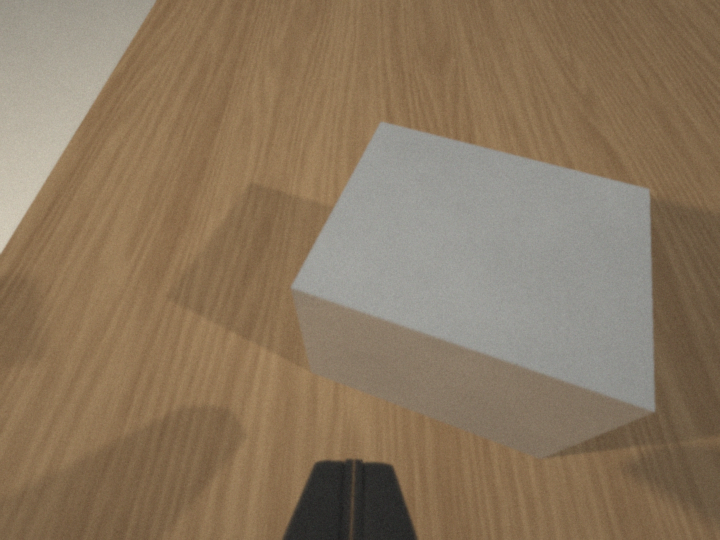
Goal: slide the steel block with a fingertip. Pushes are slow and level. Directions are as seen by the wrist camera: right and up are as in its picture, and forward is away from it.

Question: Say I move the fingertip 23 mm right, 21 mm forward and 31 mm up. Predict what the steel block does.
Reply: It slides along with almost no turn.

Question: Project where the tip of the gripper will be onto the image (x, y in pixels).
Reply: (445, 315)

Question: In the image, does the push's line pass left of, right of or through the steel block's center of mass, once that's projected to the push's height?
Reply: Through it
